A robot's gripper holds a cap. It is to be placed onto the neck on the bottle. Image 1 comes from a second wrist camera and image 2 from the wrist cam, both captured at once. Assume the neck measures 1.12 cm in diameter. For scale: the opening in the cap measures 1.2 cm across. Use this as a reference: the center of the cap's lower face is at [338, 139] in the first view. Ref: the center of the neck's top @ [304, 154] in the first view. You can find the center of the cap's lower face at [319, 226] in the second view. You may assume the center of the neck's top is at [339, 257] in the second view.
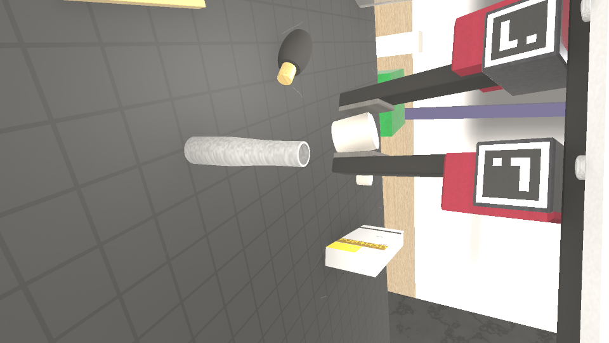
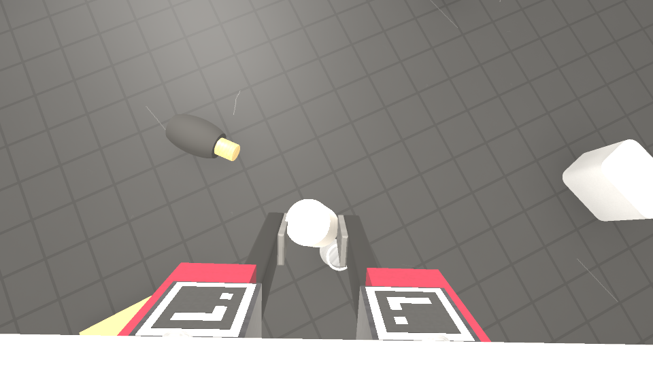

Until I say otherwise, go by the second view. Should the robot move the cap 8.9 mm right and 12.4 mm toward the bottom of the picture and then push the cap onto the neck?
Not yet. Swing the cap's back end 15° right and 4° toward the bottom of the picture, pivoting on its leading end. Then make that move, and slide it straight on.
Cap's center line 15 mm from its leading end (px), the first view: [370, 131]
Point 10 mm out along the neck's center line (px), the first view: [324, 154]
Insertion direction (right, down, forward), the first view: [-0.87, -0.05, 0.48]
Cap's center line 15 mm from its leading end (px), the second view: [308, 222]
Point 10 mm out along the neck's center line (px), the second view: [341, 258]
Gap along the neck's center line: 9.8 mm
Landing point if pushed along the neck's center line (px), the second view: [318, 227]
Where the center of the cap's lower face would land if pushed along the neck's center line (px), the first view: [318, 139]
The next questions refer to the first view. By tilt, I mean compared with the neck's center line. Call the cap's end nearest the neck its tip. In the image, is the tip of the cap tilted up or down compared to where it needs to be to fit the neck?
down
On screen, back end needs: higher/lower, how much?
Lower, 14°
